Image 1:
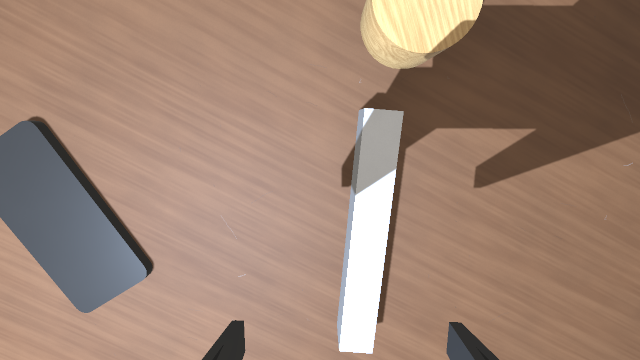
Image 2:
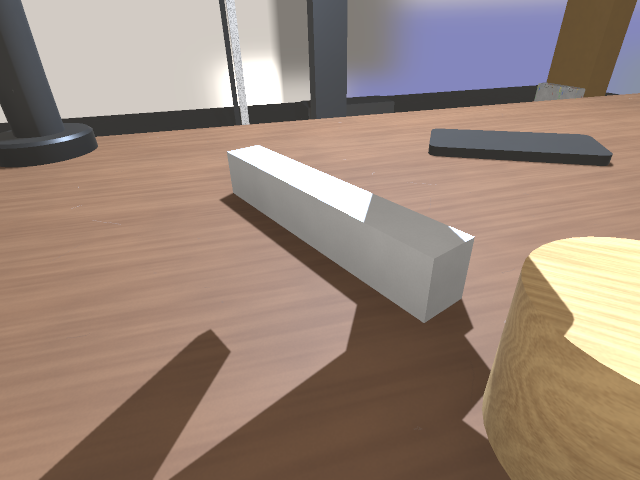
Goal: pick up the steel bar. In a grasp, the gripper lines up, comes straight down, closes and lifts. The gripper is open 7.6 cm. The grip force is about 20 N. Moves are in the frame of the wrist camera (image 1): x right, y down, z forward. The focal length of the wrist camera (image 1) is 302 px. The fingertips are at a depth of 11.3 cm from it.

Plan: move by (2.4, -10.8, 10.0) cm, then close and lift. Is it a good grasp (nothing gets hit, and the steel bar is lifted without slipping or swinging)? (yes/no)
no

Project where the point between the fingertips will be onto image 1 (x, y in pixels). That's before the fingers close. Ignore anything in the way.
(367, 109)

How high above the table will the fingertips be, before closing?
0.4 cm

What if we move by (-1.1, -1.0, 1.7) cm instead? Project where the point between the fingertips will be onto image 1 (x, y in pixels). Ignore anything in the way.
(317, 294)

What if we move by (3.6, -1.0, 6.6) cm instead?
(396, 261)

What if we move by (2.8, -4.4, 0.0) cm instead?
(421, 219)

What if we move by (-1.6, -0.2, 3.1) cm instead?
(306, 297)

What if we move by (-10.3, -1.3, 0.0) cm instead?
(72, 301)

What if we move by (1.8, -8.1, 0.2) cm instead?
(392, 121)
